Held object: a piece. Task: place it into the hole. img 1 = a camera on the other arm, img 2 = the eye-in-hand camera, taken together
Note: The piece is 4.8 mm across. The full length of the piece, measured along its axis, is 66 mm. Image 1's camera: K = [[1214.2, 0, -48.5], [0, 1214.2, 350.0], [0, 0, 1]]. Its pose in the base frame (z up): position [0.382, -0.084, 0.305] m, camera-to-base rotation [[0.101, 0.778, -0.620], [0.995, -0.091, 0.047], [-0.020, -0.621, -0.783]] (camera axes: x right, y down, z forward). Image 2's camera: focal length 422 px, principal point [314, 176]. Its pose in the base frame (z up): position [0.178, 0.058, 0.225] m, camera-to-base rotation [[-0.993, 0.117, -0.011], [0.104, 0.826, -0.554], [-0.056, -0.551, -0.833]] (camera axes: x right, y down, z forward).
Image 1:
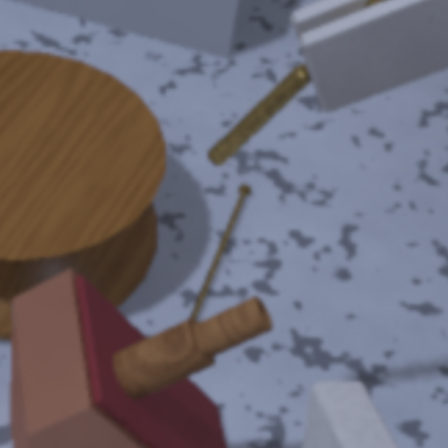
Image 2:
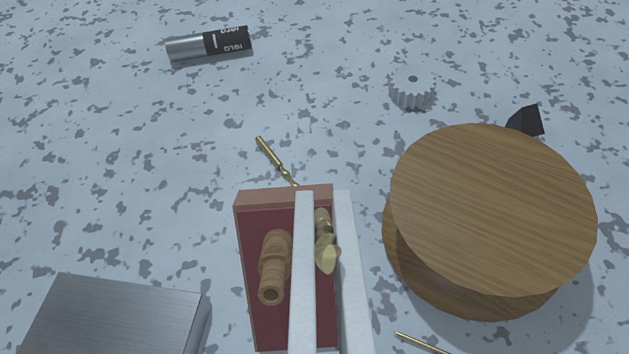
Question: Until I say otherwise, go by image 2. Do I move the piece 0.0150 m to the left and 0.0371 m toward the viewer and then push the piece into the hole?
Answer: Not yet. That move goes the wrong way. Tilt the piece's tail end 19 deg away from the viewer, pivoting on its leading end. Move the piece 0.0150 m to the left and 0.0371 m away from the viewer. Then guide it straight in.

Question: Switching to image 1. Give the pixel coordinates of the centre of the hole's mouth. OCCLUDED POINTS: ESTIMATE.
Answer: [264, 312]

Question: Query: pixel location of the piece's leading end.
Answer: [213, 159]

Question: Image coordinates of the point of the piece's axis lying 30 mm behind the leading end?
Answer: [306, 70]

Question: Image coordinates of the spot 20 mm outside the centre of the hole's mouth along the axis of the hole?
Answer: [341, 277]

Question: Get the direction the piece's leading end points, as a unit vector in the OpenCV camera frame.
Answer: [-0.55, 0.56, 0.62]

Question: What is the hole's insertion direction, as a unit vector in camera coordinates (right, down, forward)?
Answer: [-0.79, 0.41, 0.45]

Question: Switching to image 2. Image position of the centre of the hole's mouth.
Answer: [270, 295]

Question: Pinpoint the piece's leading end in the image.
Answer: [321, 215]

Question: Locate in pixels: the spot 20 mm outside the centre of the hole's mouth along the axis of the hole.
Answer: [265, 334]

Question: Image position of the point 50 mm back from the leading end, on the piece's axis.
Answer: [325, 242]

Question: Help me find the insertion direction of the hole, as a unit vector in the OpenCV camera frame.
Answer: [-0.01, -0.35, 0.94]

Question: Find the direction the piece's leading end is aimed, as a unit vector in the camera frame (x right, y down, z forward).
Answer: [0.00, -0.02, 1.00]

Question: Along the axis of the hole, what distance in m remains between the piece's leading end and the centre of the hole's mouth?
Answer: 0.0081 m

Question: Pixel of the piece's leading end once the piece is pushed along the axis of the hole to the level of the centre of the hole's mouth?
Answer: [320, 204]

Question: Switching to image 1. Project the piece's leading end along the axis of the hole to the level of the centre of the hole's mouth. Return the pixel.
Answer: [183, 176]
